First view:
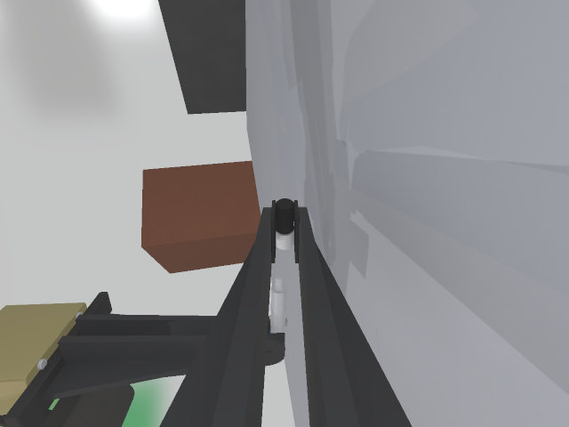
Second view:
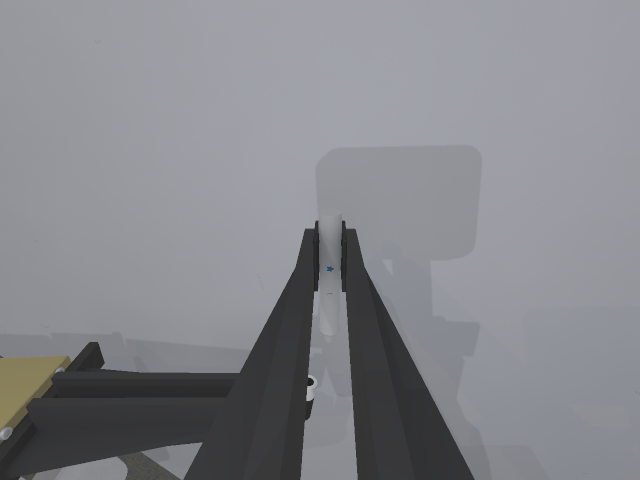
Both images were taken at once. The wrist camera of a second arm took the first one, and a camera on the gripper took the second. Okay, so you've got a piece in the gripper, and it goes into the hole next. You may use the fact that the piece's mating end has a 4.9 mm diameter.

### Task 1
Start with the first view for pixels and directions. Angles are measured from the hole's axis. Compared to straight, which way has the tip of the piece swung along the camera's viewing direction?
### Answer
Away from the camera
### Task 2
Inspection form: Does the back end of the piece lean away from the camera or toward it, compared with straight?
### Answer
The back end leans 10° toward the camera.
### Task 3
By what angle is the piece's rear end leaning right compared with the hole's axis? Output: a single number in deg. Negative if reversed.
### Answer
-1
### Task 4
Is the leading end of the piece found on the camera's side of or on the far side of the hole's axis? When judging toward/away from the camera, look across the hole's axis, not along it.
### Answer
Far side
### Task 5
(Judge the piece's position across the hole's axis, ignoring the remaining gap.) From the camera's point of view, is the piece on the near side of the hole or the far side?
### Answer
The far side.
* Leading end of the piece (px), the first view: [279, 277]
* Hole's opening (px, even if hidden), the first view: [284, 244]
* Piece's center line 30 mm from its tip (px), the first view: [277, 318]
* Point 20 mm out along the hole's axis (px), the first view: [283, 273]
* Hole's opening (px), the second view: [308, 381]
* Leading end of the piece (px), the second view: [329, 340]
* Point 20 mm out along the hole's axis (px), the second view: [314, 351]
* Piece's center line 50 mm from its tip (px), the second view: [330, 243]
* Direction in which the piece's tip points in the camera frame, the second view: [0.01, 0.90, 0.43]
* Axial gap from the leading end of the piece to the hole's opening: 28.9 mm
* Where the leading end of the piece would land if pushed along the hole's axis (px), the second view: [319, 386]
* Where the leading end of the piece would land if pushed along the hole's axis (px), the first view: [279, 237]
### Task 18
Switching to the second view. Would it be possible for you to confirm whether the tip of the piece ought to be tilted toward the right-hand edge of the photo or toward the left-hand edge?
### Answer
It ought to be tilted toward the left-hand edge.
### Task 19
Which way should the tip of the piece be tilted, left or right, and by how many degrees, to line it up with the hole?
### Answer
Left, 9 degrees
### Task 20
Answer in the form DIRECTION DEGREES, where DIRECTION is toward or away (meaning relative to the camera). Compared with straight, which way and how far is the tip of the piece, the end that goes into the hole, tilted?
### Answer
away 3
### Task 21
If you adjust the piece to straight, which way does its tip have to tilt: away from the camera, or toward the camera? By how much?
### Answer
Toward the camera, 3 degrees
